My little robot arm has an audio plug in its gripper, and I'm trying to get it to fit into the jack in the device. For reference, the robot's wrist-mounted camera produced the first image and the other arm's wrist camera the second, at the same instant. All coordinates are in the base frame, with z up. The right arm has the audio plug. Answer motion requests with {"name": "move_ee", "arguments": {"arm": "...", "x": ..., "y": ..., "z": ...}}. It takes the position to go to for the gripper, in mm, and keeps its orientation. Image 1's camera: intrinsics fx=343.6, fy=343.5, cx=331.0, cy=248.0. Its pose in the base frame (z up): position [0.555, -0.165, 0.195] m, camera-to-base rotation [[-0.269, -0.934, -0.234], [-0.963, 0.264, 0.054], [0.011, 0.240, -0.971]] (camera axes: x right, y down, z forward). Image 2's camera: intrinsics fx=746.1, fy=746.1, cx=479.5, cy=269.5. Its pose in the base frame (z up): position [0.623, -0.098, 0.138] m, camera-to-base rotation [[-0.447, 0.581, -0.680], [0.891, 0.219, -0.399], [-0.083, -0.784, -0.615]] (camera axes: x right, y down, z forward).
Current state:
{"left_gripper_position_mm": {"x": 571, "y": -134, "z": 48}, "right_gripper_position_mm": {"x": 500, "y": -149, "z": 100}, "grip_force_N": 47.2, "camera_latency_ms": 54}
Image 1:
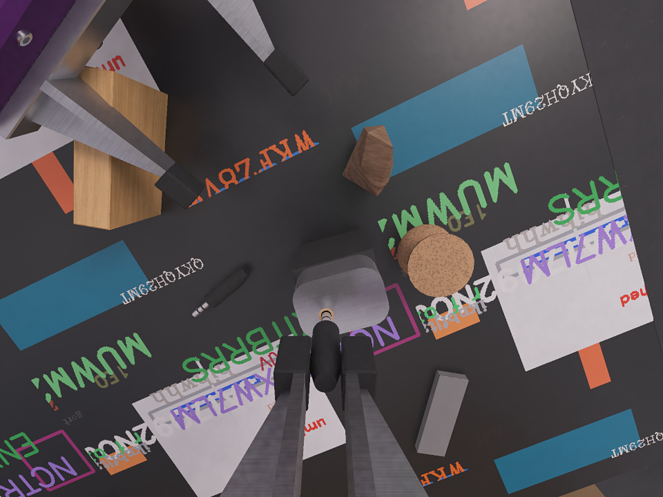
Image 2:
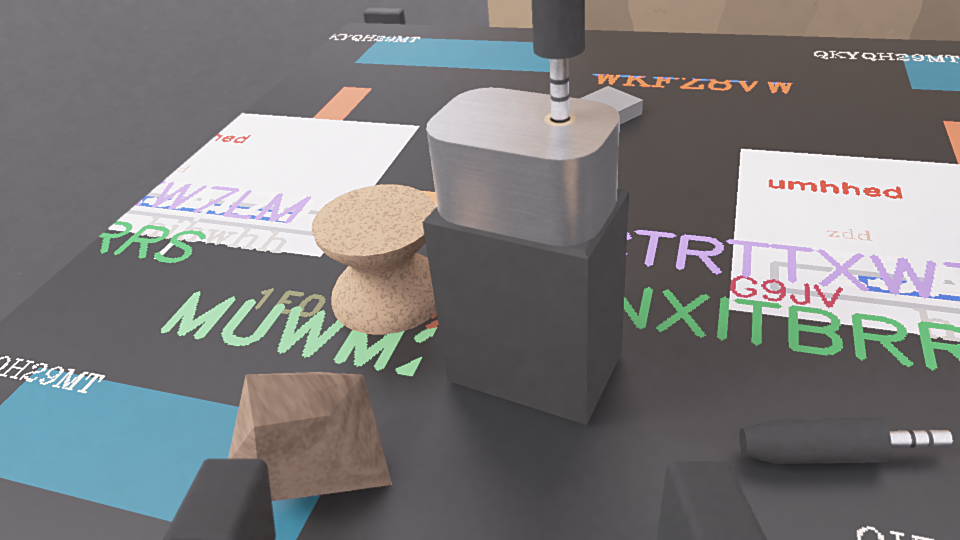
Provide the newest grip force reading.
47.2 N
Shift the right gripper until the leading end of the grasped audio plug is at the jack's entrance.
{"name": "move_ee", "arguments": {"arm": "right", "x": 500, "y": -149, "z": 100}}
